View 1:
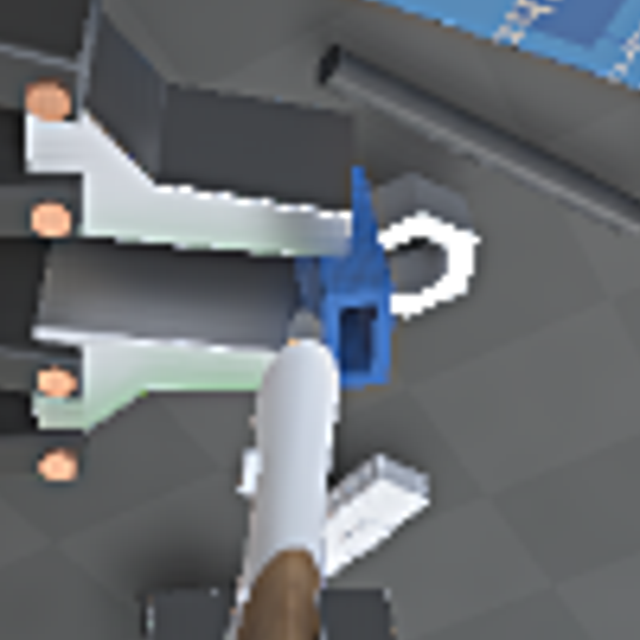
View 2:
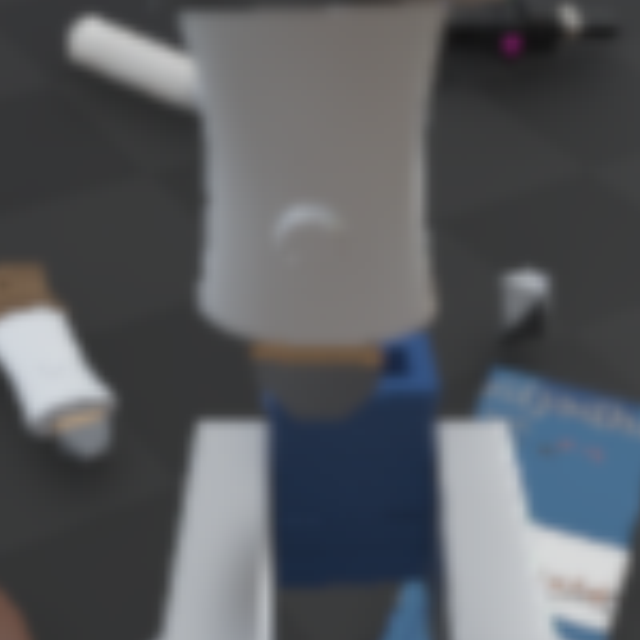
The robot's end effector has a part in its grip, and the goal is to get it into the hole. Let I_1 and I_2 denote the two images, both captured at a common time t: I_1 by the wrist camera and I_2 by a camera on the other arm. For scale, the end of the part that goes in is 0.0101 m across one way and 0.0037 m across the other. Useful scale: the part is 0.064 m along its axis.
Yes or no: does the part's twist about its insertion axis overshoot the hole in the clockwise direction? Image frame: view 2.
Yes
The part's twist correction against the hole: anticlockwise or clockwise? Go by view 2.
The twist correction is anticlockwise.
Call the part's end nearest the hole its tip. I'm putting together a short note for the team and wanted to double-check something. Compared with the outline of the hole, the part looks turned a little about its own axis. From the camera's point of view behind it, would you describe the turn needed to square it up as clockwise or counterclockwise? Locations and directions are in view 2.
Counterclockwise
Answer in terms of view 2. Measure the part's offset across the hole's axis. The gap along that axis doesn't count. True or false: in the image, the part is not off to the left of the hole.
False
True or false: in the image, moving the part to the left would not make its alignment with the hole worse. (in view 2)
False
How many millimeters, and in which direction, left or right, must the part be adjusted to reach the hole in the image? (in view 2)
3 mm, right
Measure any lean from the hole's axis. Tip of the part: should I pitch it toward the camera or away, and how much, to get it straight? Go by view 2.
Toward, 11°
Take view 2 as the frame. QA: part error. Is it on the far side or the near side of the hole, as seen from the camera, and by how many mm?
Near side, 7 mm
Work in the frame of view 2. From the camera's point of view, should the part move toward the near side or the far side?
Toward the far side.
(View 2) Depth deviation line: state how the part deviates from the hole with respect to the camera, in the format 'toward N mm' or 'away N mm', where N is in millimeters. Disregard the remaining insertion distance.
toward 7 mm
